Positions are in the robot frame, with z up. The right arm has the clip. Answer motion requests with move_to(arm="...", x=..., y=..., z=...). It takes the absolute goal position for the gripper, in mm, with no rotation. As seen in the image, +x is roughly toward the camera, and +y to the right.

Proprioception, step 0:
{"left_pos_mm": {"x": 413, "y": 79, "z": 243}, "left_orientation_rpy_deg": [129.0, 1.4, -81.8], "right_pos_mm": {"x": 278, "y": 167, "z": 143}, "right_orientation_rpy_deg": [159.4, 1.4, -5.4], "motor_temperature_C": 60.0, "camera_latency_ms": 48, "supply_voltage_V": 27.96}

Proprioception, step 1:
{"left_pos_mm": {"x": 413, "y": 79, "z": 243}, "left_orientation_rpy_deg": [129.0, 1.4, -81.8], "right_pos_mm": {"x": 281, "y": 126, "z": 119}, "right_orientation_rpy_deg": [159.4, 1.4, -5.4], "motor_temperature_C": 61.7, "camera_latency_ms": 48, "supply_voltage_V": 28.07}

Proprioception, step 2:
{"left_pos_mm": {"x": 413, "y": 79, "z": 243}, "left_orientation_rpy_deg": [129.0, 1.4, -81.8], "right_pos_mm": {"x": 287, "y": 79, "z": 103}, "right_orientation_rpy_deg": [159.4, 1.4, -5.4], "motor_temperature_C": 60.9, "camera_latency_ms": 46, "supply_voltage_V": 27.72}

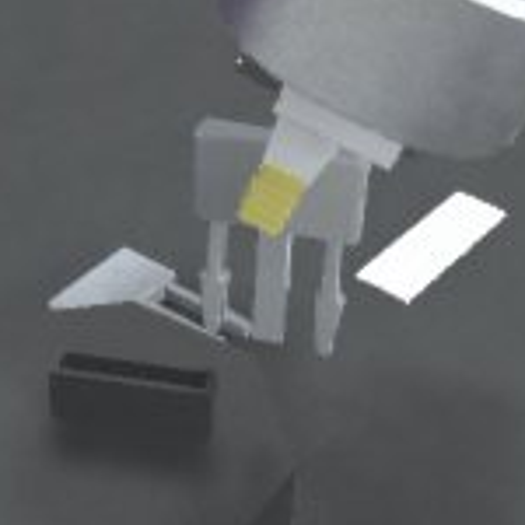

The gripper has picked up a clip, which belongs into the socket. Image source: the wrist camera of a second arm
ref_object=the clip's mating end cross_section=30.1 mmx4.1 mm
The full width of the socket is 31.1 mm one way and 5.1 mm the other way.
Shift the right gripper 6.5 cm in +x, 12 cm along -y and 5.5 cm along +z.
move_to(arm="right", x=352, y=-41, z=158)
